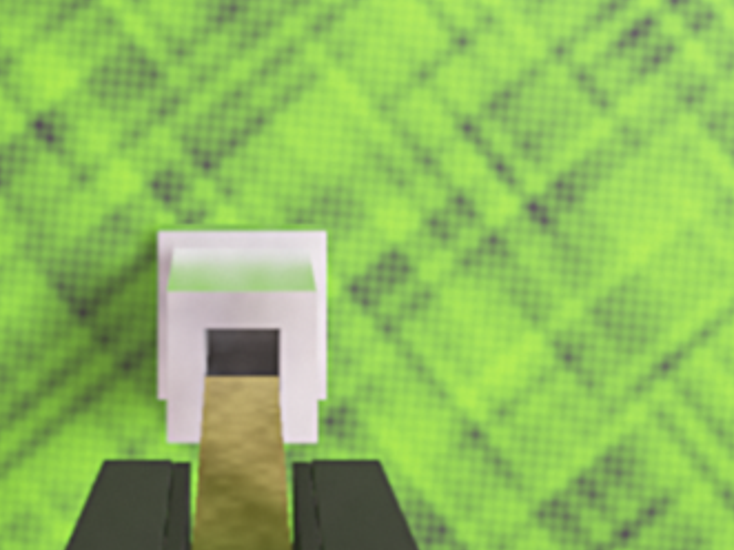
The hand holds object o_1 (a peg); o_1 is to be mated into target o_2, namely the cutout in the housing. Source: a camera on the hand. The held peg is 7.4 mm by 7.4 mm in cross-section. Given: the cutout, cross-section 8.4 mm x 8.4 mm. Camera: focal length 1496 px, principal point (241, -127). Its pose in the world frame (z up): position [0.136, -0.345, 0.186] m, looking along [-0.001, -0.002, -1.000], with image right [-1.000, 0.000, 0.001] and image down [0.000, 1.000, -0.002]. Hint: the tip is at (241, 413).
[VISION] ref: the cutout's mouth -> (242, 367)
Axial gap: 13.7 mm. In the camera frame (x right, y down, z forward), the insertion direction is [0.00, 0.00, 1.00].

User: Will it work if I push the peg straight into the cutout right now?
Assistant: Yes. It's lined up and straight, so push it straight in.

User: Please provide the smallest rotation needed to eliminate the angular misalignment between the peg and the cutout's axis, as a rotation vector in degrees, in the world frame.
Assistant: [0, 0, 0]

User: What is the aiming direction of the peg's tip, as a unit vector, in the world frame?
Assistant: [0.00, 0.00, -1.00]

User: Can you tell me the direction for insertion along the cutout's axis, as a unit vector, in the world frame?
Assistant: [0.00, 0.00, -1.00]

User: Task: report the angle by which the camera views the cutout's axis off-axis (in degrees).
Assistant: 18°

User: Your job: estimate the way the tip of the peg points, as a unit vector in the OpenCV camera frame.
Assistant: [0.00, 0.00, 1.00]

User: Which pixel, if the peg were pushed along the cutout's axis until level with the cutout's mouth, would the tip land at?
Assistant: (241, 368)

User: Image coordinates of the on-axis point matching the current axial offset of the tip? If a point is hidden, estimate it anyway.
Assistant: (242, 412)
